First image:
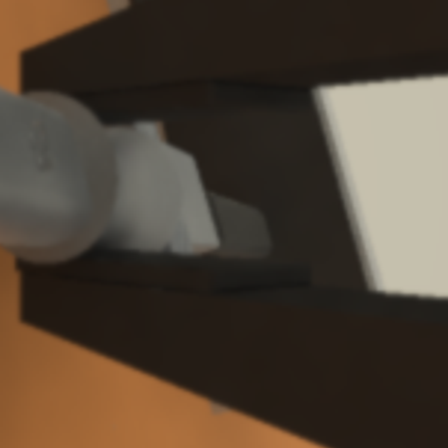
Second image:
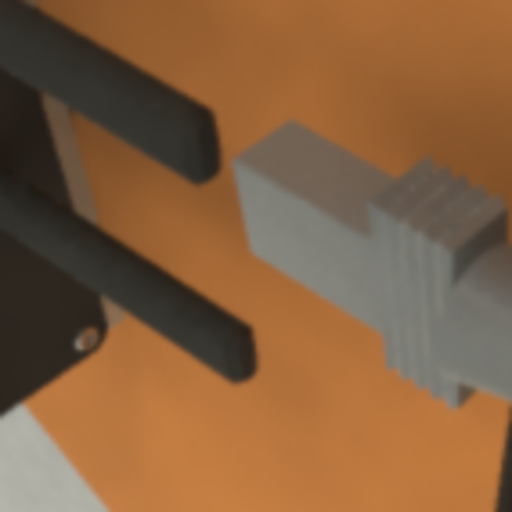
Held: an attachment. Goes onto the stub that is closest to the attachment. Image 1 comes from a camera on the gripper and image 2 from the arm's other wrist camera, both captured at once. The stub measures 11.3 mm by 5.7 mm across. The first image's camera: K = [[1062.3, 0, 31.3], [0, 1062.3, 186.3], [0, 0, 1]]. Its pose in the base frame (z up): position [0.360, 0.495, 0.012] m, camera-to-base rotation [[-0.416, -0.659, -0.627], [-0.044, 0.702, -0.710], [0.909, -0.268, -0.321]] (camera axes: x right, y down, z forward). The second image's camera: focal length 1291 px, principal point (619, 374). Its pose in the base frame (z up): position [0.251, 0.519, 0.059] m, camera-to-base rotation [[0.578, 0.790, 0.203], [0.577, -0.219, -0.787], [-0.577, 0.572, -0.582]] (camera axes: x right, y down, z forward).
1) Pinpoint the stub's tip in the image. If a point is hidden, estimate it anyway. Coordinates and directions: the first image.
(200, 221)
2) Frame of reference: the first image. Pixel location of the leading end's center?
(176, 209)
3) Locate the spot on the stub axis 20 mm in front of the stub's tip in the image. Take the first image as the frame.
(173, 215)
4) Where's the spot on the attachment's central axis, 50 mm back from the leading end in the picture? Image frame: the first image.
(81, 186)
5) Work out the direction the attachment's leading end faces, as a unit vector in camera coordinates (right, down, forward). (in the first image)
[0.35, 0.08, 0.93]
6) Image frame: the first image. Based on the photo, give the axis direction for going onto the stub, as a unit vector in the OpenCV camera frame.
[0.35, 0.08, 0.93]
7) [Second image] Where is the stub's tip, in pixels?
(209, 151)
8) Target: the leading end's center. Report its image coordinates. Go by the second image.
(270, 186)
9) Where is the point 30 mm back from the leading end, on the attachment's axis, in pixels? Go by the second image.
(458, 298)
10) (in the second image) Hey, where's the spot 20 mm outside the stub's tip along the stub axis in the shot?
(329, 223)
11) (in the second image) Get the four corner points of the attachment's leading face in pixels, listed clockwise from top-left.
(229, 158), (292, 115), (307, 211), (250, 254)
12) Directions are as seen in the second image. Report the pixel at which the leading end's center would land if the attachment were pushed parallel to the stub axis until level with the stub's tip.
(222, 158)
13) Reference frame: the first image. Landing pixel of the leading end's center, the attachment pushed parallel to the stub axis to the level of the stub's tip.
(187, 212)
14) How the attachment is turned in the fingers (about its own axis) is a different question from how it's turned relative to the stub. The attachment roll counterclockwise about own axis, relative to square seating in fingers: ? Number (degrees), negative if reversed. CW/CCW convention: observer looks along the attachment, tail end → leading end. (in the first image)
17.8
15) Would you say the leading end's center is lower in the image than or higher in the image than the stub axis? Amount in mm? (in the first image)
higher, 1.6 mm
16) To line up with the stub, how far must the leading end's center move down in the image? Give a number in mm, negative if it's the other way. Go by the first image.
1.6
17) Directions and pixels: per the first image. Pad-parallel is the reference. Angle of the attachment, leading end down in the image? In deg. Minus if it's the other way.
4.3
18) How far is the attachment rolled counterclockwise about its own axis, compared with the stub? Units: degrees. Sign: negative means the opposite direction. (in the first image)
2.3
